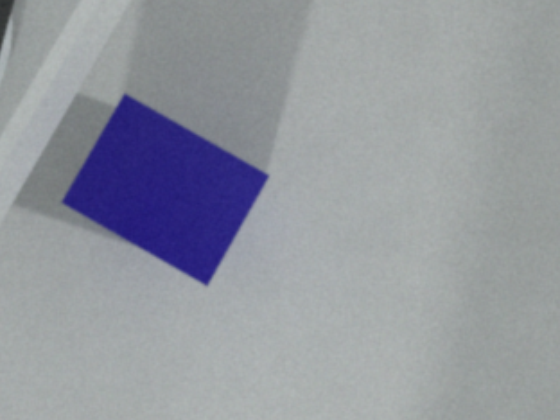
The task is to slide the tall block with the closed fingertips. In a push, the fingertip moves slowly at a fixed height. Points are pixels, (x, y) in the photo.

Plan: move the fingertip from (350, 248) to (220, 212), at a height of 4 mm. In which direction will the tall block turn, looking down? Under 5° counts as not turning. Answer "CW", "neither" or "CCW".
neither
